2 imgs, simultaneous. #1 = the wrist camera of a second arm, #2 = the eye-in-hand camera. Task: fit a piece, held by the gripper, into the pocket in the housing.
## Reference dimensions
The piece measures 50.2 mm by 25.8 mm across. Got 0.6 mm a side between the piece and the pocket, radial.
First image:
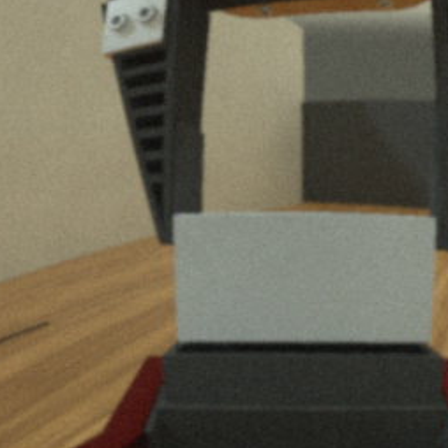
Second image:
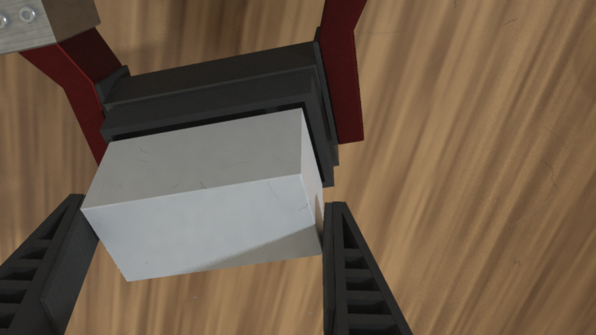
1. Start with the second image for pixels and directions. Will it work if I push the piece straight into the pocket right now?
Yes. It's lined up and straight, so slide it straight in.
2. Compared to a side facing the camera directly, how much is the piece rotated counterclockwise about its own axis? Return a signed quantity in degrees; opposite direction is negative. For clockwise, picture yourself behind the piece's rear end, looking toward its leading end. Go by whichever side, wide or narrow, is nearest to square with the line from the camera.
26
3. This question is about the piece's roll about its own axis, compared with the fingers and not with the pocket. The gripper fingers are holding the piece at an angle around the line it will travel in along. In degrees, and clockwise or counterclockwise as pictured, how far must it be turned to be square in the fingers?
14 degrees, clockwise
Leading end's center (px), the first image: (302, 329)
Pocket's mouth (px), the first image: (302, 338)
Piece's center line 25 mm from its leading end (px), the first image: (303, 216)
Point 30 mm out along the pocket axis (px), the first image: (303, 203)
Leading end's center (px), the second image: (219, 163)
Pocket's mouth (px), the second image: (221, 159)
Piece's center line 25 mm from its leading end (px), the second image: (205, 233)
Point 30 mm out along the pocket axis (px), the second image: (204, 243)
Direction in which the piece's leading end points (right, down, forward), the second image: [0.02, -0.63, 0.77]
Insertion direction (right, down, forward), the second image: [0.02, -0.64, 0.77]
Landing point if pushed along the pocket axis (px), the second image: (220, 158)
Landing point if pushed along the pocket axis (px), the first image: (302, 339)
